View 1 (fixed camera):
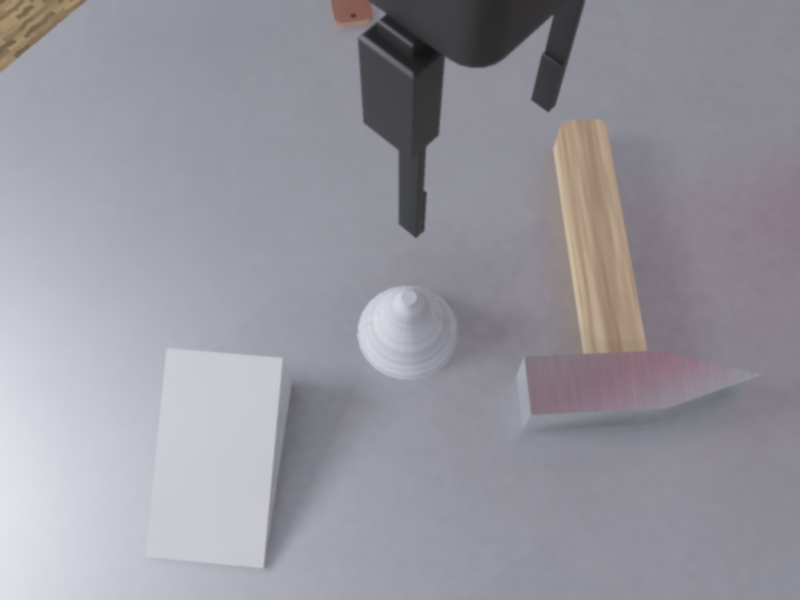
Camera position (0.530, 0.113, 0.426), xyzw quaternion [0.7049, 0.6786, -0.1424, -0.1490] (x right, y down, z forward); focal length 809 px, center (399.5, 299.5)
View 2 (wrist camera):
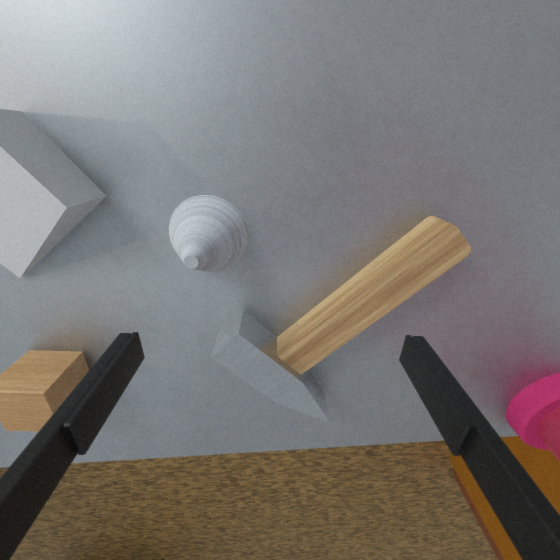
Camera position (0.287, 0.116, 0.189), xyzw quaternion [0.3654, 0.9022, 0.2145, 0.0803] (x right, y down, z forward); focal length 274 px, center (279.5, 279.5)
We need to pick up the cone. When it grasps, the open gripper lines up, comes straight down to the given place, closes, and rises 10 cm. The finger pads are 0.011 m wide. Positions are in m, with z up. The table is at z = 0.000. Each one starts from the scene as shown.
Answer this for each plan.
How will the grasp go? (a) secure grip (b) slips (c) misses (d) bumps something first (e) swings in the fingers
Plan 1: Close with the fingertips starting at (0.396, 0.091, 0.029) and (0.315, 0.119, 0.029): c
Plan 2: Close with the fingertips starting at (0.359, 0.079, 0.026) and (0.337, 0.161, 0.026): b
